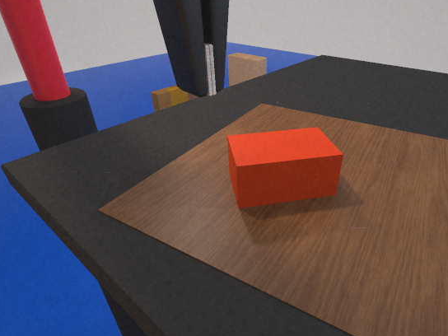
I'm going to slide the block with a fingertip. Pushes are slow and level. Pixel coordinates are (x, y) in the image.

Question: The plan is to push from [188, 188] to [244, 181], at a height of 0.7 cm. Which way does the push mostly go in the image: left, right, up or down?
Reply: right

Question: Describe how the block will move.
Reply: It slides along with almost no turn.
